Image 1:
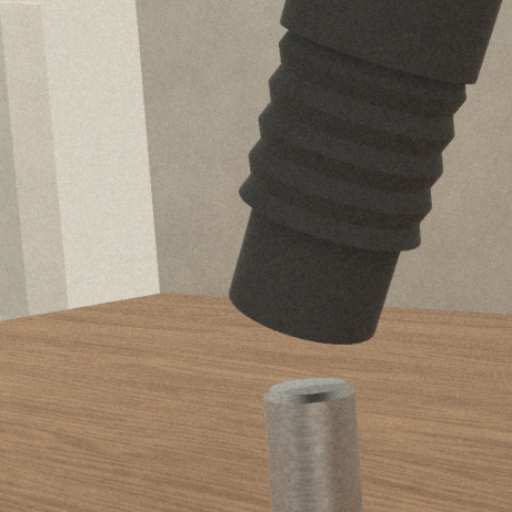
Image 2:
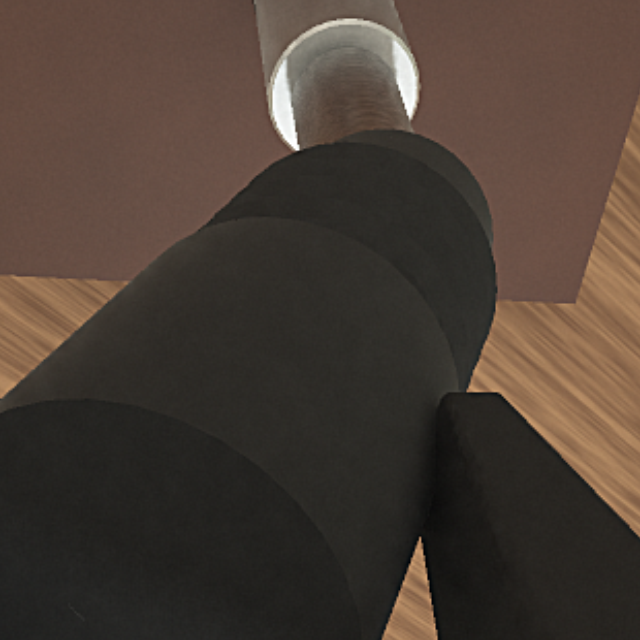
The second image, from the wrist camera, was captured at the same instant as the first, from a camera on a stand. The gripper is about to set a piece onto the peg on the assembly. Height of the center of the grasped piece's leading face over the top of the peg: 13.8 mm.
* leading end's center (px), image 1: (302,312)
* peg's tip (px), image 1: (308,386)
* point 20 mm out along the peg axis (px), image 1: (301,276)
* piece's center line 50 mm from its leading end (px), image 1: (382,39)
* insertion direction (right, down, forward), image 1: [0.06, 0.99, 0.11]
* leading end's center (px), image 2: (385,236)
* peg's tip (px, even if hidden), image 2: (370,201)
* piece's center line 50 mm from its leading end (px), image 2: (271,403)
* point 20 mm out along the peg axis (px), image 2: (389,279)
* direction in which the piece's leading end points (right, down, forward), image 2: [0.33, -0.49, 0.81]
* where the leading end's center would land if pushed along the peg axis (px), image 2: (371,185)
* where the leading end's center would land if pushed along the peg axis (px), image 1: (307,388)
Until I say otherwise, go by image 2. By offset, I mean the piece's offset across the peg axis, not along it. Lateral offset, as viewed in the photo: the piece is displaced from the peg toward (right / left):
Right
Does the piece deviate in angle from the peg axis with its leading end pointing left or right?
right
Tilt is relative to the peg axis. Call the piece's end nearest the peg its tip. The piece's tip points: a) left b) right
b
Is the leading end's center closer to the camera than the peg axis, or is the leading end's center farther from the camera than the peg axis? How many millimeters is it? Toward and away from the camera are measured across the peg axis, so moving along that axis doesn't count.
closer, 2.3 mm
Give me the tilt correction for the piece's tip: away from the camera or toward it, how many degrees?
Toward the camera, 16°
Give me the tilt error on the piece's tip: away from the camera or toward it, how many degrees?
Away from the camera, 16°
